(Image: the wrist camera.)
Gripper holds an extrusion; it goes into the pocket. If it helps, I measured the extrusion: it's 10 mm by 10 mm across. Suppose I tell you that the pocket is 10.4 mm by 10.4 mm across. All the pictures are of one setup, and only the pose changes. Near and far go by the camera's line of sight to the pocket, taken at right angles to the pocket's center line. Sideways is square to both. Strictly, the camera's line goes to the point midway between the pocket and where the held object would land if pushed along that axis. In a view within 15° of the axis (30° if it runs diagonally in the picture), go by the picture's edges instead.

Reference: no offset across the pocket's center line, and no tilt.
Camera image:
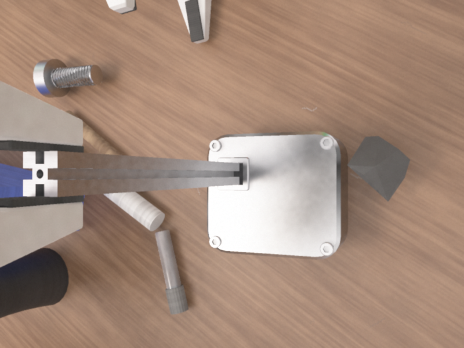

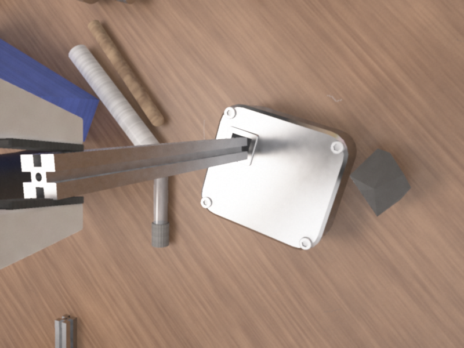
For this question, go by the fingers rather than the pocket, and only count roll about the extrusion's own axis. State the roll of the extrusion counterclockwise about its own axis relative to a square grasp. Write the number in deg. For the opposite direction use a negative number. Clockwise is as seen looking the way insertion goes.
0

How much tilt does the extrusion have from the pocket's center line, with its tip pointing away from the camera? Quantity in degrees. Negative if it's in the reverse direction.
0

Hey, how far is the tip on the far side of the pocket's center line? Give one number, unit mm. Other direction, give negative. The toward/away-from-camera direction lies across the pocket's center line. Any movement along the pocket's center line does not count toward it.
-2.0

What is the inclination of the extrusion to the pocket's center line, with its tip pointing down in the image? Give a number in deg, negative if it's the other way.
0
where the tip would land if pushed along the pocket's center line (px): x=243, y=147

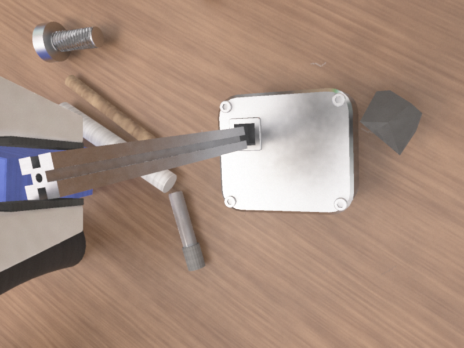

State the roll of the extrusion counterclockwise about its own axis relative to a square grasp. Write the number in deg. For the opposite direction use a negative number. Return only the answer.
8

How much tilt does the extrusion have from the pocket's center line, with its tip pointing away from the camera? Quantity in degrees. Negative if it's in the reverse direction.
-3

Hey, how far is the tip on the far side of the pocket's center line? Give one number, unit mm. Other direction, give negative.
1.4

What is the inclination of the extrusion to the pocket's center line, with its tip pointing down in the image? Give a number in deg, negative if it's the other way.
-1
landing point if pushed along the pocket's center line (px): x=242, y=138

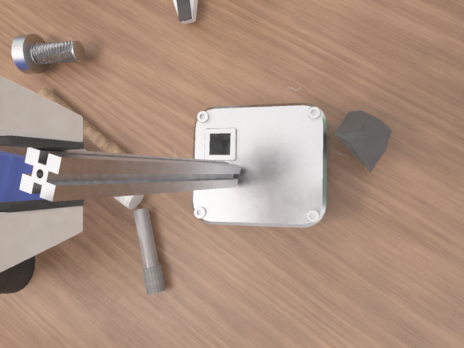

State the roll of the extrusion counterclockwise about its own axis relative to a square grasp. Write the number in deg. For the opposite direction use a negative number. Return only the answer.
-15

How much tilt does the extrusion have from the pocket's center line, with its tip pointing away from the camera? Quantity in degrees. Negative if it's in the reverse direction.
-4

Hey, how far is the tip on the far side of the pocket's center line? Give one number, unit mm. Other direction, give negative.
-10.3

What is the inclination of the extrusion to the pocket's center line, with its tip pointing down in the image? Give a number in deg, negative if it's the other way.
-6
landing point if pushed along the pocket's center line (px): x=230, y=174

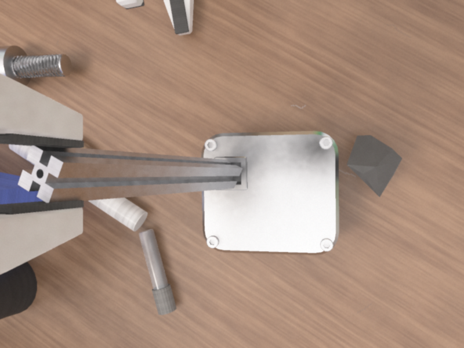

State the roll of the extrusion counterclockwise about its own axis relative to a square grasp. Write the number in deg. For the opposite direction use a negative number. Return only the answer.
-25

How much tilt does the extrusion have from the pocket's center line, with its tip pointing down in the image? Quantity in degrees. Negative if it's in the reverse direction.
3

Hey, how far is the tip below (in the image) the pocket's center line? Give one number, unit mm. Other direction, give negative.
0.0

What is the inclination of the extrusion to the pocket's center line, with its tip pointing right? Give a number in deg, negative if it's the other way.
11
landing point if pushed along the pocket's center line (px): x=230, y=173

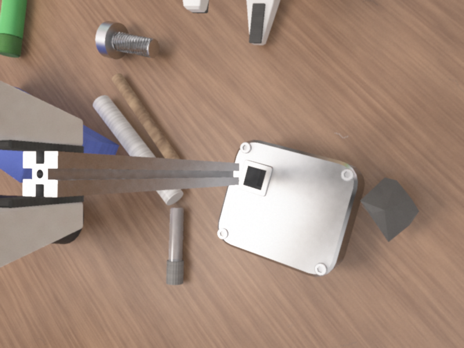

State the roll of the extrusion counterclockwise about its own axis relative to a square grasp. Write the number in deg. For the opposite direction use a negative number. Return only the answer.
-1

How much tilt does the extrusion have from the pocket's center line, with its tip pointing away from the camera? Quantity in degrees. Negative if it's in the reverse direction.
2

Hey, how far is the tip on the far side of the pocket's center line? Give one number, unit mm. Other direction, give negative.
3.9

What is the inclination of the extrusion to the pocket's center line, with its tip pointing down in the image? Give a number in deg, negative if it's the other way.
-2
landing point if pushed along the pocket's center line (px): x=247, y=175
